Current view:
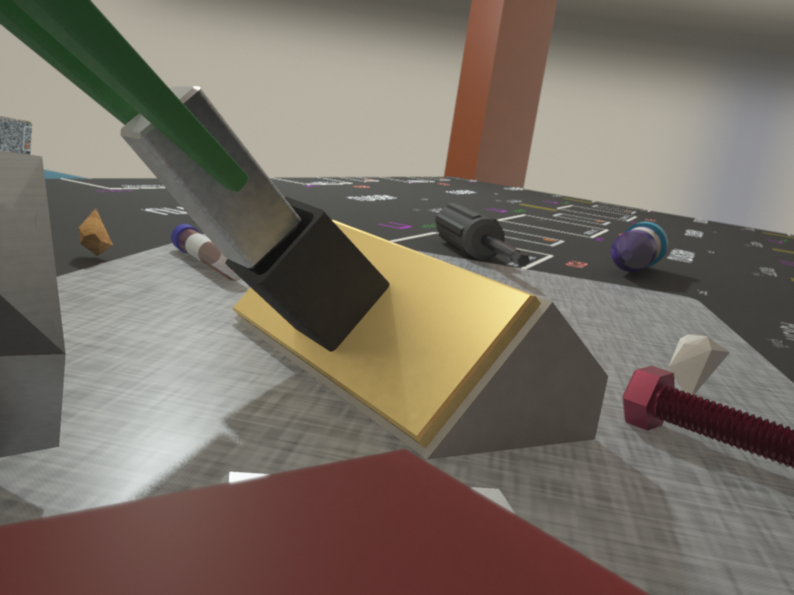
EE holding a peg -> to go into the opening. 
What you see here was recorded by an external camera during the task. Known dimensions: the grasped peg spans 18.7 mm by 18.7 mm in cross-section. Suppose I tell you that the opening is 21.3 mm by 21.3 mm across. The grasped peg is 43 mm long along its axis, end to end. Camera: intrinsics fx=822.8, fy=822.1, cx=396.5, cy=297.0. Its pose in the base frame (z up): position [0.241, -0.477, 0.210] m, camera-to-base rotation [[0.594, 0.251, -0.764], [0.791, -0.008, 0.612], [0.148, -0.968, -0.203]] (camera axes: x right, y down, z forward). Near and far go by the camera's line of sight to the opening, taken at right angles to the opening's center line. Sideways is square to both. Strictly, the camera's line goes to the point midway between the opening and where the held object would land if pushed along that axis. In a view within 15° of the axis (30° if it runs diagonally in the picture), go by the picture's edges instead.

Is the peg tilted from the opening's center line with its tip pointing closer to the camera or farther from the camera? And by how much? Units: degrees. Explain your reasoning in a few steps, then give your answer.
Tip at [264, 241]
20 mm back along its center line: [216, 182]
If it were straight, that would be at [211, 188]
The difference has a component of 1.2 px farther from the camera
At about 1.4 px/mm, that's 1.2 / 1.4 = 0.9 mm
Its back end leans asin(0.9 / 20) = 3° that way, so its tip points closer to the camera
So: closer, 3°

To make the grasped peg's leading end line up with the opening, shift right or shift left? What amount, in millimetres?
right, 2.2 mm

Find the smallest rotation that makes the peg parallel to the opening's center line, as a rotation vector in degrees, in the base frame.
[6, 0, 1]

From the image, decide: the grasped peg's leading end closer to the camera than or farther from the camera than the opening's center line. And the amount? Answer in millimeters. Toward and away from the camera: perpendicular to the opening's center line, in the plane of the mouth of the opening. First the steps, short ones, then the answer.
Tip at [264, 241], opening at [272, 237]
Gap along the axis ≈ 1.2 mm
Pushed straight in, it lands at [267, 243]
Its miss has a component of 0.5 px closer to the camera
Scale that way ≈ 1.63 px/mm
Offset = 0.5 / 1.63 = 0.3 mm
So: closer, 0.3 mm

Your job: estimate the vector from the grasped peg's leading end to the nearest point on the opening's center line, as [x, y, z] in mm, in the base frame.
[0.2, 1.4, 1.7]

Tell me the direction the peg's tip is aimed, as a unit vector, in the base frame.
[0.08, 0.71, -0.70]
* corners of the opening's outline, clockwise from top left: [282, 201], [317, 215], [261, 277], [230, 259]
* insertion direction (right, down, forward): [0.56, 0.61, 0.56]
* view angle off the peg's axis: 68°
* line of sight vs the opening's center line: 65°
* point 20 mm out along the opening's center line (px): [221, 185]
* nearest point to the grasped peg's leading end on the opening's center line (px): [269, 234]
